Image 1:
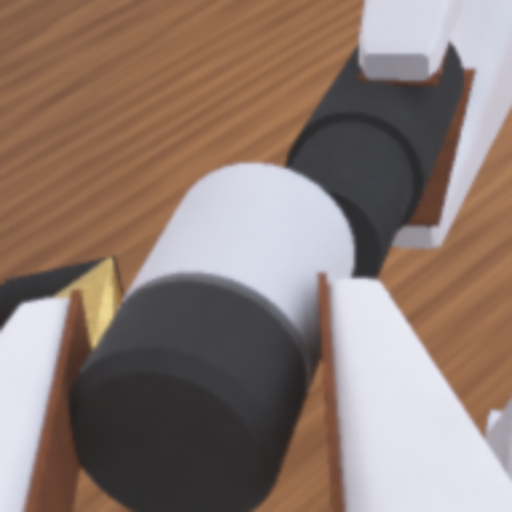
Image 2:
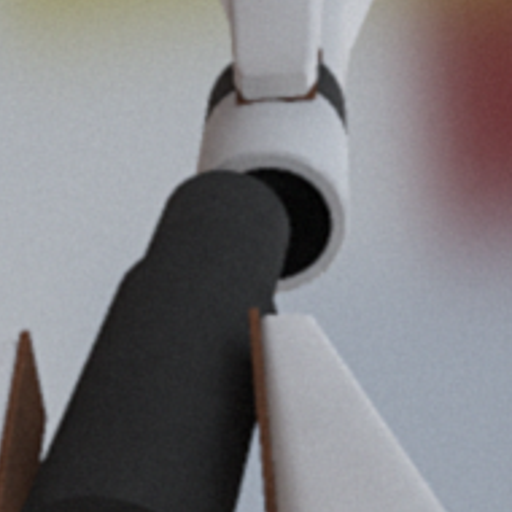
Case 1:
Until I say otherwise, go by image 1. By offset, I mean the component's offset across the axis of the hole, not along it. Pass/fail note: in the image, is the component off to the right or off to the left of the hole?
Off to the right
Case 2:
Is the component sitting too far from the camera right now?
Yes
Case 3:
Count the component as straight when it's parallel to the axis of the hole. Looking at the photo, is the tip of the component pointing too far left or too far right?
It's pointing too far left.
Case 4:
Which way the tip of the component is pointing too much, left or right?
It points too much to the left.
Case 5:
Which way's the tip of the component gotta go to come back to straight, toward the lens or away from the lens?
Away
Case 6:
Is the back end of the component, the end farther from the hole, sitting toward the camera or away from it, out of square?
Away from it
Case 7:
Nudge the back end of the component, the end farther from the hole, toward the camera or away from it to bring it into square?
Toward the camera
